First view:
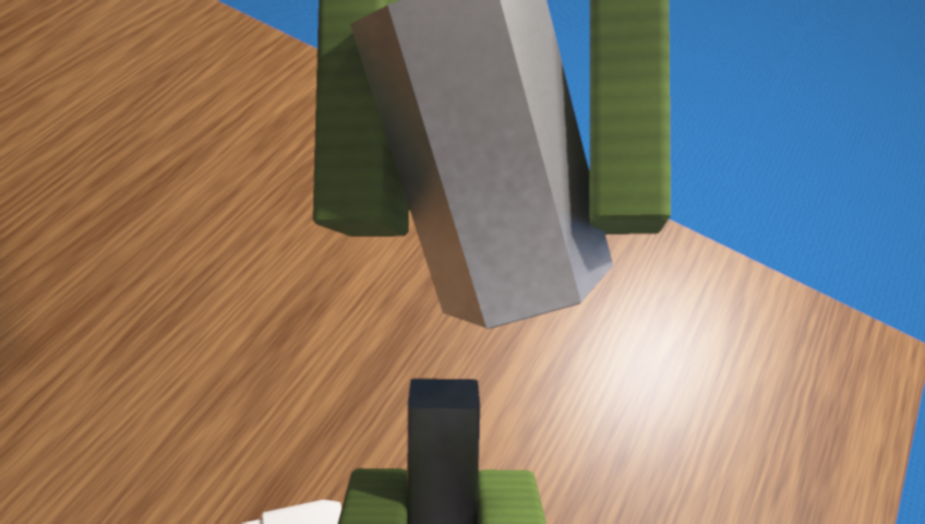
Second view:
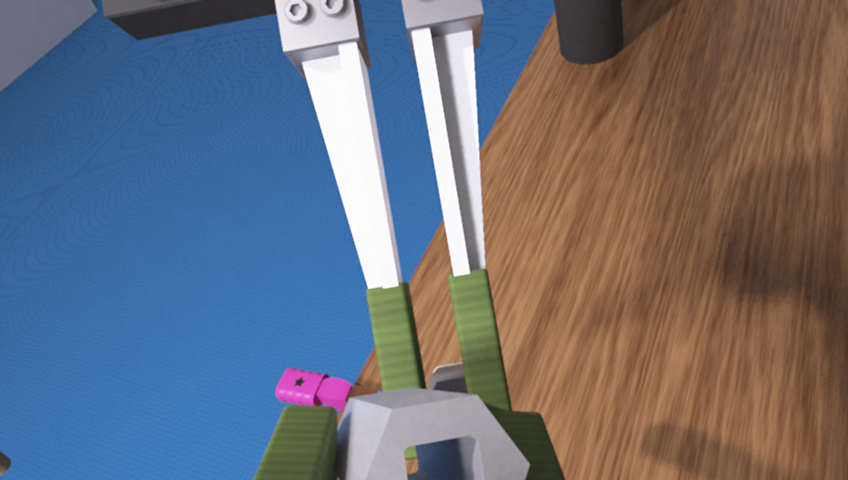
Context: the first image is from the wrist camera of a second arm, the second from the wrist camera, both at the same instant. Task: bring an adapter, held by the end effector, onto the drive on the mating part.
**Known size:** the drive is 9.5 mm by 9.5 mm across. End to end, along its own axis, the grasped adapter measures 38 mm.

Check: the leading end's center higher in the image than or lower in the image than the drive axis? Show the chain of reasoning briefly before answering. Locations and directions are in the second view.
Leading end at [388, 448], drive at [449, 431]
Gap along the axis ≈ 14.6 mm
Pushed straight on, it lands at [395, 435]
Its miss has a component of 5.2 px toward the bottom of the picture
Scale that way ≈ 5.19 px/mm
Offset = 5.2 / 5.19 = 1.0 mm
Final answer: lower
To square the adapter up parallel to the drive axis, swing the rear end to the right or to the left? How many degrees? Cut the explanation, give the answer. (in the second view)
17° left
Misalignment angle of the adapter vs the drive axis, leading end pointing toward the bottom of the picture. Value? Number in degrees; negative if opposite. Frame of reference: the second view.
3
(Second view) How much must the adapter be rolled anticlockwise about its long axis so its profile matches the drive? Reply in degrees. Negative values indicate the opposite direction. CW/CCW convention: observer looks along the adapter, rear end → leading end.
1
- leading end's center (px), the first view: [527, 291]
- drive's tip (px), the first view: [444, 392]
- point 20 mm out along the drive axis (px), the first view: [446, 248]
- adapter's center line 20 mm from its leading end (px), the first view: [484, 141]
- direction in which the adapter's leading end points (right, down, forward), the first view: [0.29, 0.92, 0.26]
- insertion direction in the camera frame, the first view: [-0.02, 0.97, 0.26]
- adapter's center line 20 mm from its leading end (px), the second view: [414, 462]
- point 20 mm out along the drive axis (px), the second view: [447, 448]
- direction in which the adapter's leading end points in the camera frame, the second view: [-0.23, 0.17, 0.96]
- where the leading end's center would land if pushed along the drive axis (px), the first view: [523, 396]
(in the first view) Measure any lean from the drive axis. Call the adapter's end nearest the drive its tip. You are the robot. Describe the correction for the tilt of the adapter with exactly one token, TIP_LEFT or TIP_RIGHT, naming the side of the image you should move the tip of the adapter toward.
TIP_LEFT
